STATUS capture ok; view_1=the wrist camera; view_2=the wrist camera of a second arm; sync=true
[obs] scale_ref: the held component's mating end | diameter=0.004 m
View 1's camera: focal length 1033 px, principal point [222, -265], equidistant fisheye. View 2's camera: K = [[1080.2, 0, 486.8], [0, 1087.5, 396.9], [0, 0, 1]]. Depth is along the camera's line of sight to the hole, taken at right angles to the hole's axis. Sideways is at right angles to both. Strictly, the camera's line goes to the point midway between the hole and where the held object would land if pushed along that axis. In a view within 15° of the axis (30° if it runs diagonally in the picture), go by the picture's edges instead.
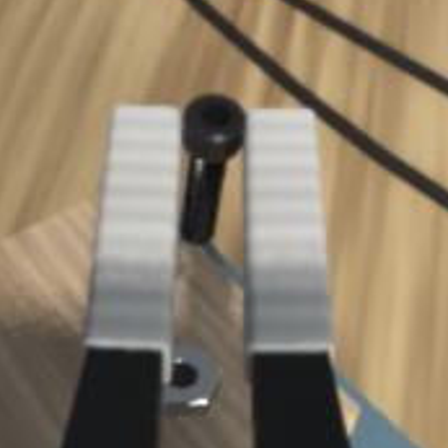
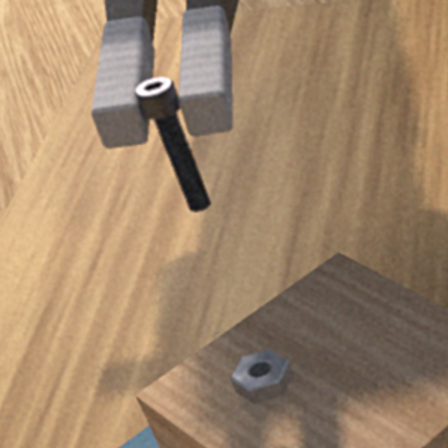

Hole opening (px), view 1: [181, 373]
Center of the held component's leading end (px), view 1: [196, 232]
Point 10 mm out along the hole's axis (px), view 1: [183, 340]
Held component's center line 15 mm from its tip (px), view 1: [209, 154]
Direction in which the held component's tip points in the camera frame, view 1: [-0.10, 0.87, 0.49]
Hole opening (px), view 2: [259, 368]
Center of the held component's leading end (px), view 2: [200, 206]
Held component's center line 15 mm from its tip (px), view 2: [168, 125]
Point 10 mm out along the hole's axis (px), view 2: [246, 328]
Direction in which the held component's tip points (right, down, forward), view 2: [0.15, 0.73, 0.67]
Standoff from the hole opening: 37 mm
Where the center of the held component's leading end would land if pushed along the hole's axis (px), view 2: [255, 366]
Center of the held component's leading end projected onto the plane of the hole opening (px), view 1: [186, 378]

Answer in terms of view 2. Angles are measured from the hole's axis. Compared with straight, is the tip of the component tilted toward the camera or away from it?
The tip is tilted 3° toward the camera.

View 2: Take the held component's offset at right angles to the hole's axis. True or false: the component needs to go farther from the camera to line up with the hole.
False

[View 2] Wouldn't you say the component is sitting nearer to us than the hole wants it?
No

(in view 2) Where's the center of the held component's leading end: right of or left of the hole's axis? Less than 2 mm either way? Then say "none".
none

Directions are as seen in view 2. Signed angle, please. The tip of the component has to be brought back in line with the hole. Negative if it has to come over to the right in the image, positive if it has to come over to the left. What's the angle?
2°
